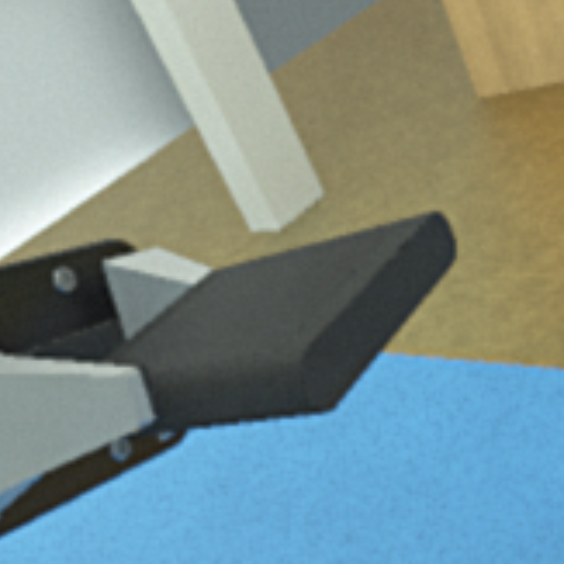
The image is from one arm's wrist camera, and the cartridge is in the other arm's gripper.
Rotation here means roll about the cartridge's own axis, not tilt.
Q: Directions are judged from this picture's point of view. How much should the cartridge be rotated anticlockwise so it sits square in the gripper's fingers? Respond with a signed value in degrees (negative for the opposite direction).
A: -15
